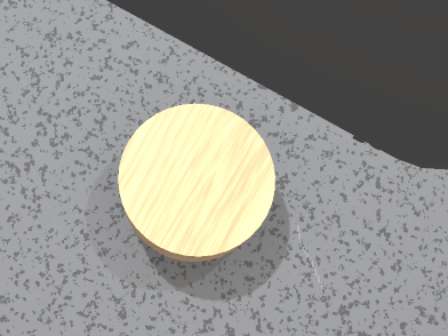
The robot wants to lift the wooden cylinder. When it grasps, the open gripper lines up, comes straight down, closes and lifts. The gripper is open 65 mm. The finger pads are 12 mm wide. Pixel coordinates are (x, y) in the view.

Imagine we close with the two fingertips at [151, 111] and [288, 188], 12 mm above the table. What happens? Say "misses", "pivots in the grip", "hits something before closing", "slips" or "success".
success
